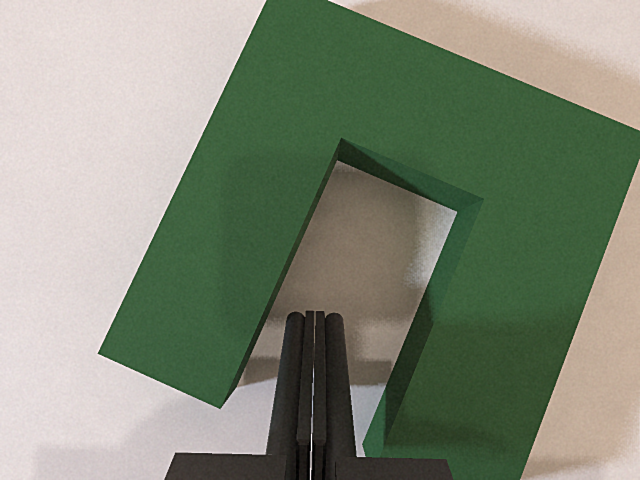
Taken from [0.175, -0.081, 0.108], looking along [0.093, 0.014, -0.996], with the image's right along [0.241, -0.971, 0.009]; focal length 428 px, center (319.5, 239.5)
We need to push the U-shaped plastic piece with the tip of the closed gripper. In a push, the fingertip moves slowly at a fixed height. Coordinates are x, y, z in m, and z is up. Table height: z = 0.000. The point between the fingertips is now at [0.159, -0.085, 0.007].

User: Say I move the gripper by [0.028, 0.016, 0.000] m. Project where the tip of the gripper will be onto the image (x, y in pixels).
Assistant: [275, 218]

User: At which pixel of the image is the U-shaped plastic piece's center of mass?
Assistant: [383, 225]

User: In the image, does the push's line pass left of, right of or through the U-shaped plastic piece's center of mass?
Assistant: Left of it

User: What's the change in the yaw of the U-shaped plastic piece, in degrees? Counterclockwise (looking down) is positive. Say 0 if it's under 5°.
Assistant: -19
